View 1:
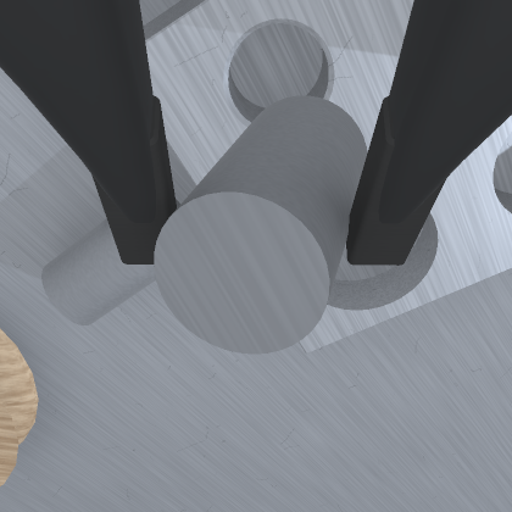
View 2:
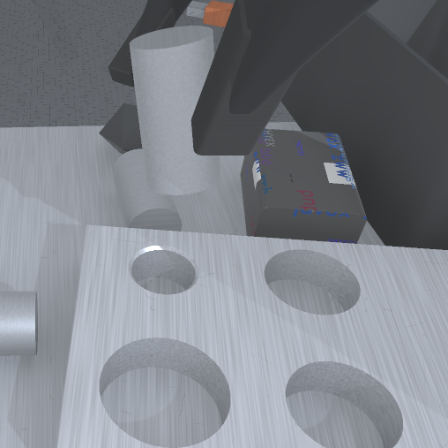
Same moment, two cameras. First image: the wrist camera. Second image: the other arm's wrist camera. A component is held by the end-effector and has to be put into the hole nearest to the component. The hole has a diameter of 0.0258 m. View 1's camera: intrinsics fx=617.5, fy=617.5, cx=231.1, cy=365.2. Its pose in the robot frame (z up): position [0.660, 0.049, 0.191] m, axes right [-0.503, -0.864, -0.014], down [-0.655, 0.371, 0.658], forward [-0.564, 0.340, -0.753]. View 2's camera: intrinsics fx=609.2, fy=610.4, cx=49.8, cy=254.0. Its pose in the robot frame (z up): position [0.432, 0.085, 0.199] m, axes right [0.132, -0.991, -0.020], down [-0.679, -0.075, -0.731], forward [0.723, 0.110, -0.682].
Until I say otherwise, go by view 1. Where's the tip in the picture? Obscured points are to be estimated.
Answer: (303, 163)
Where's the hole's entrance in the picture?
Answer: (278, 80)
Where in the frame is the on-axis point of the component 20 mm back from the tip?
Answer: (281, 202)
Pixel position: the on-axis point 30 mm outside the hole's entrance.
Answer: (284, 123)
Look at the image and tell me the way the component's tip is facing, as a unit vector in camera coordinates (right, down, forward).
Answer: [0.28, -0.59, 0.76]
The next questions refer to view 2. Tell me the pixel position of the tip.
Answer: (183, 178)
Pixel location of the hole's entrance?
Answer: (163, 269)
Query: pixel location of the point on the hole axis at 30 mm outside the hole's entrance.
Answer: (172, 211)
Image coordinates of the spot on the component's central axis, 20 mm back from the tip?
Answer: (178, 123)
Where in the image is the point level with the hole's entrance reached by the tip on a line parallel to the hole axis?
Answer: (168, 274)
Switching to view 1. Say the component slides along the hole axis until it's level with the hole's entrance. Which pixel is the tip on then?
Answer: (289, 87)
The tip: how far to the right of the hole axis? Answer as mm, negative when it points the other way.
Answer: 3
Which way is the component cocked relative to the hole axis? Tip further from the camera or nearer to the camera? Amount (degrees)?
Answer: 6.7° further
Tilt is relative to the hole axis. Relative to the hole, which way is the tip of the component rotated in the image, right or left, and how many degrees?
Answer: Right, 14.1 degrees
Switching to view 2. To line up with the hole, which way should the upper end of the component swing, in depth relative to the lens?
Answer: Toward the lens
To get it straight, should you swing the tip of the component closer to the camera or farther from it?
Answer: farther
